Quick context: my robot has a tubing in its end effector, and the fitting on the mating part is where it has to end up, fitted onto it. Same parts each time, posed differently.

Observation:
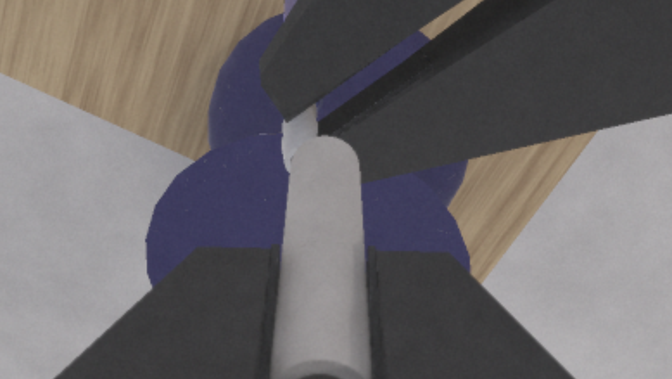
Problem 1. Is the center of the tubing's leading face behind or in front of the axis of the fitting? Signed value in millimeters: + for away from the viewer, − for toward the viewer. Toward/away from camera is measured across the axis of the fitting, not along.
-3
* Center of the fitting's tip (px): (300, 162)
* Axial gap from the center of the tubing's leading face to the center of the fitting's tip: 10 mm

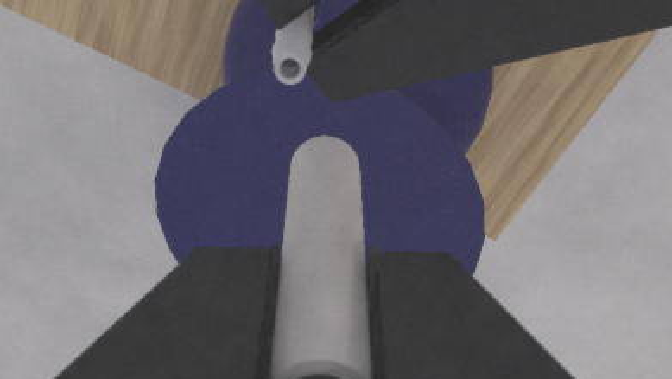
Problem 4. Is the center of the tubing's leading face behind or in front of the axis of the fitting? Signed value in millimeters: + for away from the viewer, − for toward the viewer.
7
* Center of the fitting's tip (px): (289, 68)
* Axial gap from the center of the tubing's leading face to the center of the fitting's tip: 13 mm

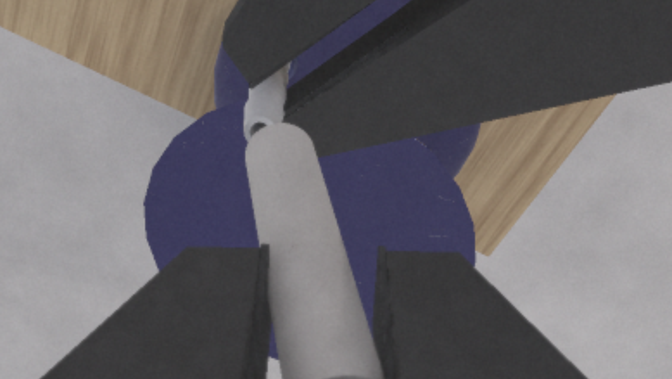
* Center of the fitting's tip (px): (260, 132)
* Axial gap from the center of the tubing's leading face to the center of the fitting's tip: 7 mm

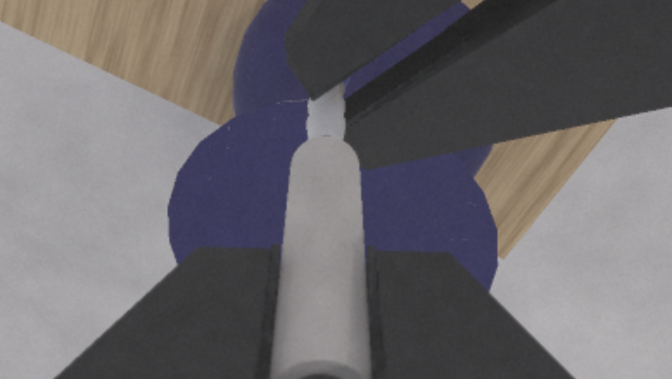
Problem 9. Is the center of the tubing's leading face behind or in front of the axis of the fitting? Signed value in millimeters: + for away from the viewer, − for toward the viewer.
0
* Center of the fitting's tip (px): (325, 144)
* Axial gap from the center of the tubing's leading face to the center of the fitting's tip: 7 mm

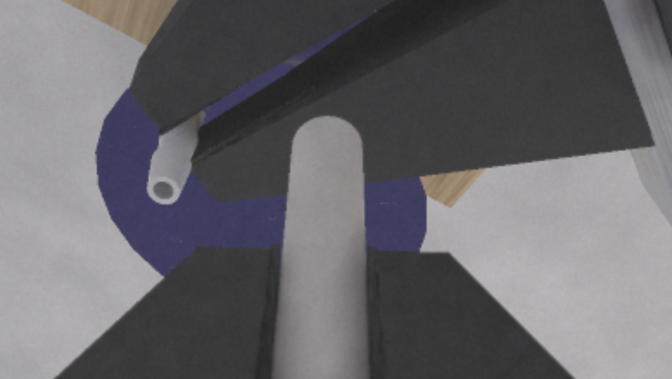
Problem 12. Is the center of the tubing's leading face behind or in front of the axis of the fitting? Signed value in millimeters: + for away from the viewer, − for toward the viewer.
-12
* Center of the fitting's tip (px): (163, 190)
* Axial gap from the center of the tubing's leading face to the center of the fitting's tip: 2 mm

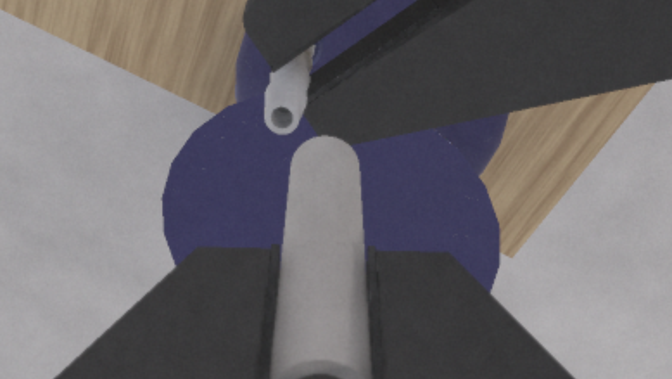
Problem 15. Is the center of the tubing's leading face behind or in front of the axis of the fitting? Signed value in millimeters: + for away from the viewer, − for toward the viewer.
5
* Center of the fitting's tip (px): (281, 117)
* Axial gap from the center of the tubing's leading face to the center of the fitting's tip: 1 mm

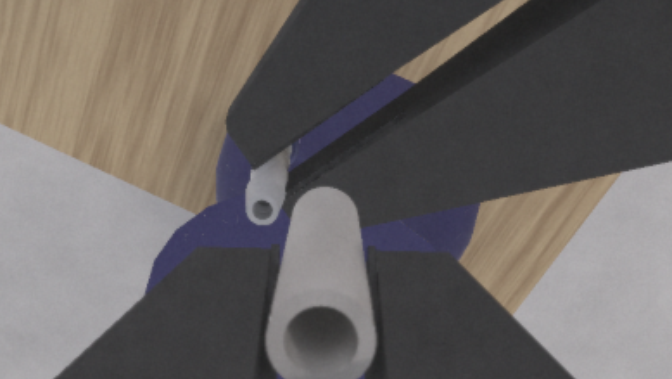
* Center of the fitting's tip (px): (262, 210)
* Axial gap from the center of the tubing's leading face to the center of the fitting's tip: 2 mm

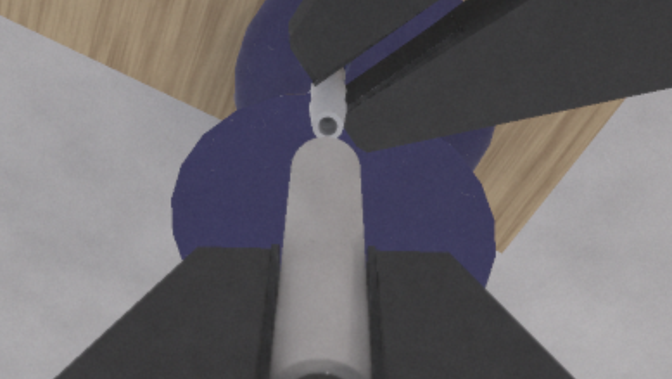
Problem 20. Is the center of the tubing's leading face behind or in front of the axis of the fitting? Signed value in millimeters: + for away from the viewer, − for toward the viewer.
0
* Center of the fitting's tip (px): (327, 126)
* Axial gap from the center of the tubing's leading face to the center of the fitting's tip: 13 mm
